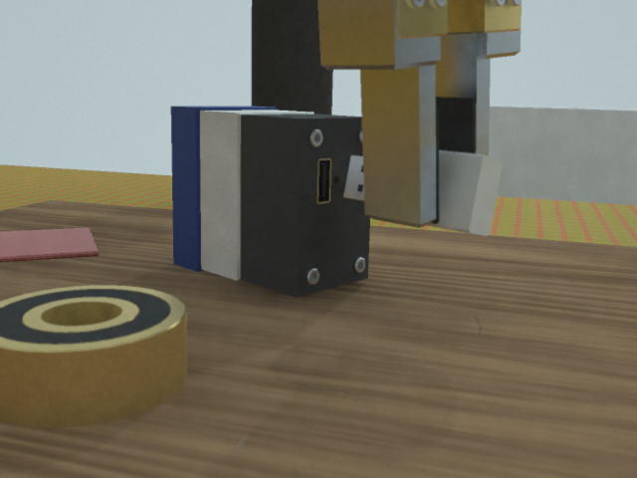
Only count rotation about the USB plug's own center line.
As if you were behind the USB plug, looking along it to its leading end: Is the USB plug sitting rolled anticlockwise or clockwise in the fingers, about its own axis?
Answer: Clockwise
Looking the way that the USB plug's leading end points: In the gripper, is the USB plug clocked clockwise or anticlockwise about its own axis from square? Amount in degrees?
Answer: 19 deg clockwise
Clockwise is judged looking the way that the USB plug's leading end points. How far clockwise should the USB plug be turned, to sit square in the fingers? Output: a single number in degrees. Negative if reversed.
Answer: -19
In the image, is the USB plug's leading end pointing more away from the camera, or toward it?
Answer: Away
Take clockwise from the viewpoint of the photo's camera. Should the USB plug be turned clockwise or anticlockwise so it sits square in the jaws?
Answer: Anticlockwise
